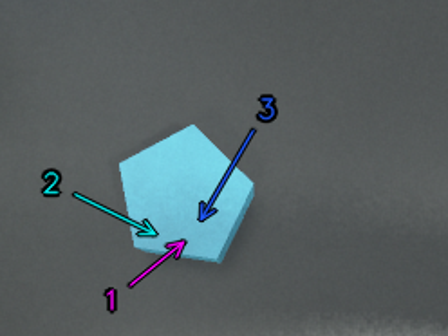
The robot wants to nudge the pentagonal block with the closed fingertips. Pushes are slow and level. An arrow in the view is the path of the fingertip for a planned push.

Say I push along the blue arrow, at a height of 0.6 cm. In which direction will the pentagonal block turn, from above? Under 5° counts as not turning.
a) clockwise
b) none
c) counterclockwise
a
